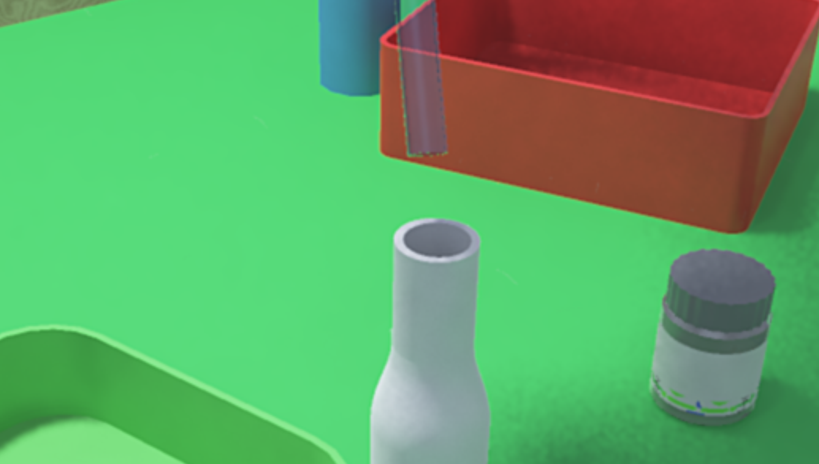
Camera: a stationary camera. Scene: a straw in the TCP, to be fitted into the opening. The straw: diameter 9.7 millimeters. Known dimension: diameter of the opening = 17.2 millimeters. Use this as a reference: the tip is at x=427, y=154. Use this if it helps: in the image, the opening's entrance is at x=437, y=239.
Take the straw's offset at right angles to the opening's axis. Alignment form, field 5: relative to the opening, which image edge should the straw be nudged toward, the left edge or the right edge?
Right edge
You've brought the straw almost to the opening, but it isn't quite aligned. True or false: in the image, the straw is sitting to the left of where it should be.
True
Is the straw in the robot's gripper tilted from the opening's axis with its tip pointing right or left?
right
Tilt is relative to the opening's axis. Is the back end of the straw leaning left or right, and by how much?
Left, 6.8°
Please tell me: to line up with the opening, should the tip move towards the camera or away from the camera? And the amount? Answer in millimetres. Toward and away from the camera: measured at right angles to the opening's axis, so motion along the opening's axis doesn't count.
towards, 0.2 mm
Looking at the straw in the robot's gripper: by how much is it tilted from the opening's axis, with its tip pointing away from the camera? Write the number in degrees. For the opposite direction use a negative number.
-32.3
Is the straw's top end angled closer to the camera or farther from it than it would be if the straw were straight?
It's angled farther from the camera.
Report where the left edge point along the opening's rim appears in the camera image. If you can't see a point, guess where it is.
x=402, y=238
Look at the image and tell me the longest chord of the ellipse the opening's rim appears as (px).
69 px
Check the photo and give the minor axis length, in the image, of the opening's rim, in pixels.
35 px
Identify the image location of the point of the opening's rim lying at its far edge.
x=437, y=222
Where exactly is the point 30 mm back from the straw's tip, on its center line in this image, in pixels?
x=417, y=29
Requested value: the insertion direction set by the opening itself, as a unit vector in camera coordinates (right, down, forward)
[-0.03, 0.84, 0.54]
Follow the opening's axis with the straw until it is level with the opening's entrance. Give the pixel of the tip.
x=425, y=238
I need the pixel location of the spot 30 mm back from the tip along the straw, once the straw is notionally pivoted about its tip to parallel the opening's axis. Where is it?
x=431, y=36
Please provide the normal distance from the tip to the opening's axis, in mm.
3.0 mm
